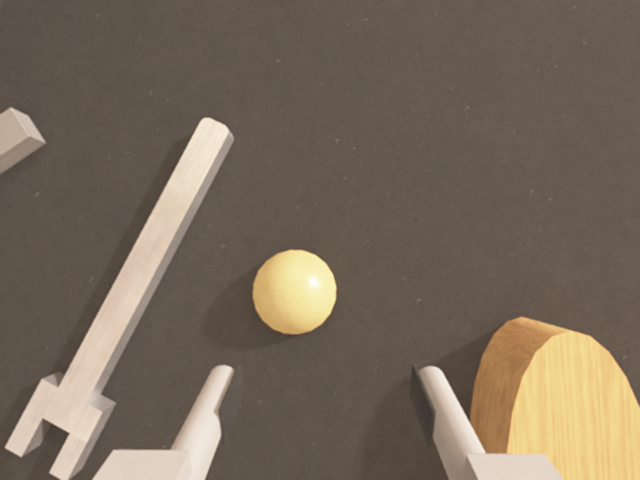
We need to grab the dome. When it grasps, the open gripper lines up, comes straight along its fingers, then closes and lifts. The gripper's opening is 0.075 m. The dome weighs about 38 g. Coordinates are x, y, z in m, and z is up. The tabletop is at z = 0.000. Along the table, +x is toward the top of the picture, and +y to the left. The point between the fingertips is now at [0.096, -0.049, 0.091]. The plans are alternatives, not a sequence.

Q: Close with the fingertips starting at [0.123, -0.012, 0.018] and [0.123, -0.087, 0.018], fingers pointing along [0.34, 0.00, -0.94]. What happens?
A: A finger hits the dome on the way in.

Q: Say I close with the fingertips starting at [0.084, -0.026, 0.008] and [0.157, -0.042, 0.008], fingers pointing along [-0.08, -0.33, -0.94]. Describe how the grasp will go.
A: It's held firmly, and lifts cleanly.

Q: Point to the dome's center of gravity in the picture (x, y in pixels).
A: [293, 292]

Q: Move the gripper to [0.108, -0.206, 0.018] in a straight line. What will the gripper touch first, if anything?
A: The oval block

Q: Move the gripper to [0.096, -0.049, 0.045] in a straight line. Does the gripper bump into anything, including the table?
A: No

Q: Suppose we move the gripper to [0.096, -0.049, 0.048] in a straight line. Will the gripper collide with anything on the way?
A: No
